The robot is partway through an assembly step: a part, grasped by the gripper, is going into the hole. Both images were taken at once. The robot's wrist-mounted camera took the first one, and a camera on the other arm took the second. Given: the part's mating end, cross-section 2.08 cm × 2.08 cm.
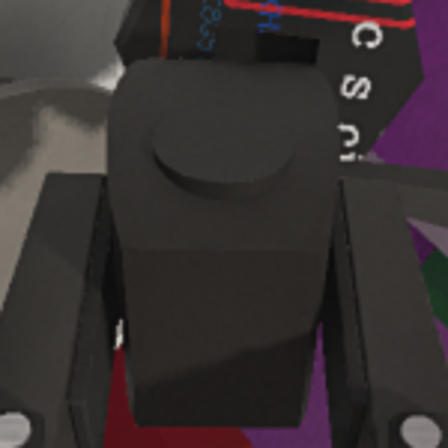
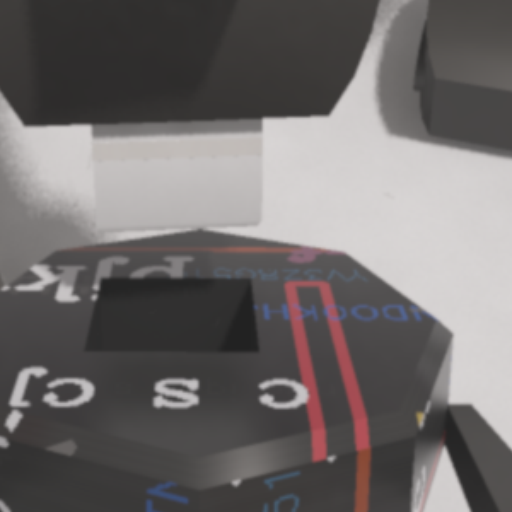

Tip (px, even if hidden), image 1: (224, 106)
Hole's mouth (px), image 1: (261, 79)
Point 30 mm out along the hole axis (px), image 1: (259, 159)
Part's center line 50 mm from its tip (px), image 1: (221, 281)
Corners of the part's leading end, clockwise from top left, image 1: (173, 60), (277, 63), (271, 149), (175, 147)
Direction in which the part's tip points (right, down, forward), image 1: [-0.03, -0.65, 0.76]
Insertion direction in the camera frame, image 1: [0.01, -0.63, 0.77]
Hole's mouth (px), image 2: (173, 311)
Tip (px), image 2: (175, 199)
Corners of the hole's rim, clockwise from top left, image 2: (100, 277), (251, 278), (259, 352), (83, 351)
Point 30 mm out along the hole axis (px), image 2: (173, 90)
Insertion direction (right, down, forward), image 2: [0.00, 0.97, 0.26]
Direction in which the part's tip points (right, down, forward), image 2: [0.02, 0.96, 0.29]
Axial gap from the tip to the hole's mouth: 13.0 mm
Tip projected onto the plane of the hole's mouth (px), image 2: (175, 288)
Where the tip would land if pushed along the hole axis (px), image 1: (227, 75)
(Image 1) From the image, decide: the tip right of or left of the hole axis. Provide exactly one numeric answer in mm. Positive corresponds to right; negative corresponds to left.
-7.2
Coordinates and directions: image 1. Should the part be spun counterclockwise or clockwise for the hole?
Clockwise
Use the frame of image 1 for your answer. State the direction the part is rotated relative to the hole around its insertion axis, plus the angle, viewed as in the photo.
counterclockwise, 4°
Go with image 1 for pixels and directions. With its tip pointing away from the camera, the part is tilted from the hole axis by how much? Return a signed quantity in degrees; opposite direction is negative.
-1
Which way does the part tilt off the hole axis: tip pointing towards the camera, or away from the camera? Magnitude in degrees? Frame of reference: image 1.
Towards, 1 degree
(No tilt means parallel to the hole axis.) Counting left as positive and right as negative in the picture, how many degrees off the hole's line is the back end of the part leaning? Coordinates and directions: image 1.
-2°
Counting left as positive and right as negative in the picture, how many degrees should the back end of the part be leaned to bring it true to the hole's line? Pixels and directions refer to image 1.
2°
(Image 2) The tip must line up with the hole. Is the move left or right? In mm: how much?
Left, 0.3 mm
